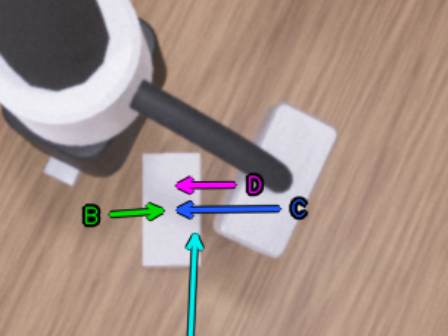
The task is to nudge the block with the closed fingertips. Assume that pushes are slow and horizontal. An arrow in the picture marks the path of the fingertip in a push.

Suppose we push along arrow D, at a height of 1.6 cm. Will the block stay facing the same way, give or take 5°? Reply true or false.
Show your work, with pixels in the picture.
The push goes from (233, 184) to (179, 185).
In the picture, it goes mostly left.
The center of mass is at (172, 211).
The push's line passes above the center of mass.
Pushing left, above the center of mass, turns it counterclockwise.
Answer: false
